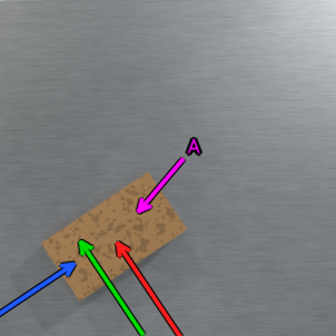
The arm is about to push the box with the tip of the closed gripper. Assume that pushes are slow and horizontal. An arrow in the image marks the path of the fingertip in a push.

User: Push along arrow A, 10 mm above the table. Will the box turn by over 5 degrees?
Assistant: No.
